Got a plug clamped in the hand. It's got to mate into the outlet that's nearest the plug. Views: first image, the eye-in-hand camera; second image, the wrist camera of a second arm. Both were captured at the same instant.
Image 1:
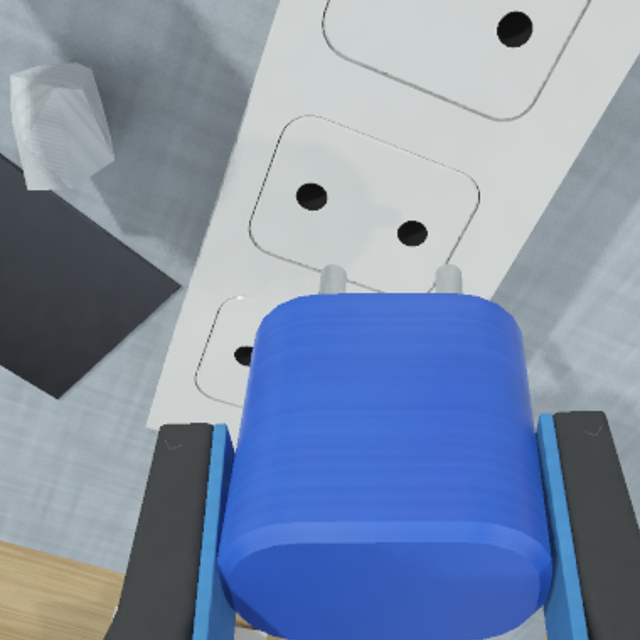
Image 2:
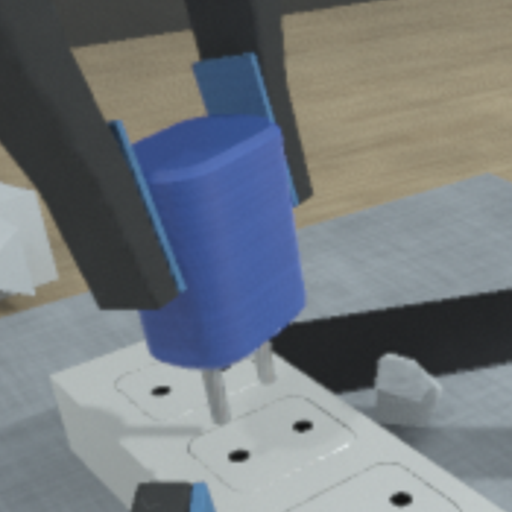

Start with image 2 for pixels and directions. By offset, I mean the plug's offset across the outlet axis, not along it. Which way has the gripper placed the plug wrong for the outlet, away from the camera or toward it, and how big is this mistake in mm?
Toward the camera, 2.7 mm.
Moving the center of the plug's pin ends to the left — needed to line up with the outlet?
No
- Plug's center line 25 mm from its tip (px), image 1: (389, 380)
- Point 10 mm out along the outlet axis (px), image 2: (267, 407)
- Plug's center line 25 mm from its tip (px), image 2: (226, 305)
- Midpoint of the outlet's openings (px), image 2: (271, 440)
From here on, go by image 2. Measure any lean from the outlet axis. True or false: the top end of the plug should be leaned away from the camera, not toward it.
False
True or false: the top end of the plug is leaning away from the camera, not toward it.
True
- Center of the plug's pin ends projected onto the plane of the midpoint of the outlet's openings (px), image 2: (253, 449)
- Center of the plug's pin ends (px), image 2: (245, 400)
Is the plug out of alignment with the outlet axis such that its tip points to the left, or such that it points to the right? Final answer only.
Right
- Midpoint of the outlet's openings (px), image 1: (362, 215)
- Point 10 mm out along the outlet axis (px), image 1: (361, 247)
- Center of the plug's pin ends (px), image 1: (391, 272)
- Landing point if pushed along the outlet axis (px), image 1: (391, 225)
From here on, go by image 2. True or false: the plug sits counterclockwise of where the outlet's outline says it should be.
True.
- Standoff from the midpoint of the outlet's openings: 14.5 mm
